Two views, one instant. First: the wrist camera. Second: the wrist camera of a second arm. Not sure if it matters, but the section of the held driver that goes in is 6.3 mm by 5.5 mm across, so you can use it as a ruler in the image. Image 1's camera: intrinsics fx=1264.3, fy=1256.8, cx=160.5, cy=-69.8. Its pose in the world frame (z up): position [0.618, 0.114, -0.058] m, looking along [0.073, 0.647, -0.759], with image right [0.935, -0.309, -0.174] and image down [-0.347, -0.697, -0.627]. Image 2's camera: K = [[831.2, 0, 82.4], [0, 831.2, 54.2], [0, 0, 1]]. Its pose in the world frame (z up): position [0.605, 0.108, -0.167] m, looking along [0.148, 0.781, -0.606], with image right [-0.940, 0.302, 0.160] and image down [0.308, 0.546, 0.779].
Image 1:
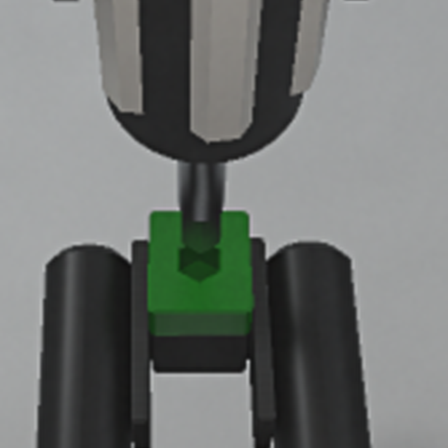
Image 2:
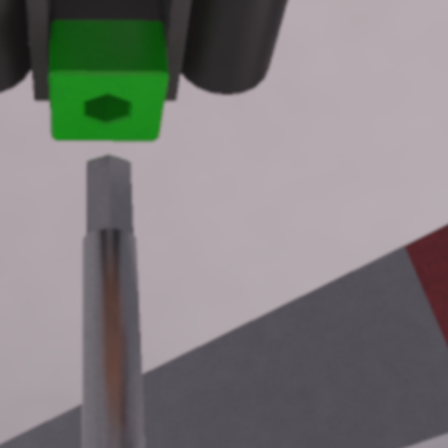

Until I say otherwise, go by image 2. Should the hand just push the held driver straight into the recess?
Yes. It's lined up and straight, so push it straight in.
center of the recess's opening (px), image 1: (199, 258)
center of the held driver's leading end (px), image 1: (200, 233)
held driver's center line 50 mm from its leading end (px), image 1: (205, 27)
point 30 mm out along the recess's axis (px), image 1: (202, 156)
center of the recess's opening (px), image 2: (106, 110)
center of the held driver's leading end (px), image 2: (108, 165)
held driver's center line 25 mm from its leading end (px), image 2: (112, 373)
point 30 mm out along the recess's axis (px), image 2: (111, 341)
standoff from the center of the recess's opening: 8.3 mm
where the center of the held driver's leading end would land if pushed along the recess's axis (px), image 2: (106, 110)
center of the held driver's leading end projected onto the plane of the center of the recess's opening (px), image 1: (199, 259)
